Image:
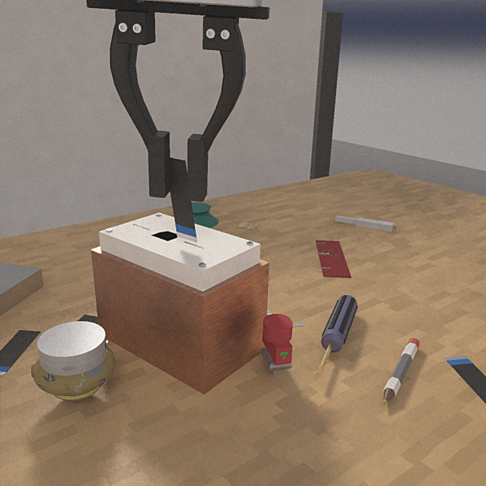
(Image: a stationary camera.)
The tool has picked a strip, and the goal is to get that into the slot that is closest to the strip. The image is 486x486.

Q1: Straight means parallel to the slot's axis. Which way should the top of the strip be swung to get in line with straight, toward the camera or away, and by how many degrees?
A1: Away from the camera, 7.0°

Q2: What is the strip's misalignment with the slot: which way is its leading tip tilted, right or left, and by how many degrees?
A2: Right, 6.6 degrees

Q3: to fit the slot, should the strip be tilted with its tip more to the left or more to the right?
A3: left

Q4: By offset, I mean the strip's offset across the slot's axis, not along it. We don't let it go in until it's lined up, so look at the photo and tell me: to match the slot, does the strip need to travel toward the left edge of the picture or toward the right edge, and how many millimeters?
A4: Toward the right edge, 4.5 mm

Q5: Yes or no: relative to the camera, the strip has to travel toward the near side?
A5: No

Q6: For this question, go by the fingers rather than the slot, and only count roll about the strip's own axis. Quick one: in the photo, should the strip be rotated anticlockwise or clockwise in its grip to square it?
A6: It should be rotated anticlockwise in its grip.

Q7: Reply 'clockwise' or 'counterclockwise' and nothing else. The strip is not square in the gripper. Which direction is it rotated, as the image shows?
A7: clockwise

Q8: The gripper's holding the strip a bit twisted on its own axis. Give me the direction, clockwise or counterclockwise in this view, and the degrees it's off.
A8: Clockwise, 28.5°
